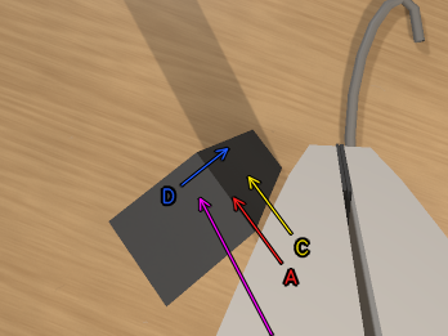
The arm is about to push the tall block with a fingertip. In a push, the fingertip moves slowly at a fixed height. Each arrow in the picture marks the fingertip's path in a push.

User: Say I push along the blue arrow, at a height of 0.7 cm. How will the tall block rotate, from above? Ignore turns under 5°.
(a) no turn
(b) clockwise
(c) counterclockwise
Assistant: b
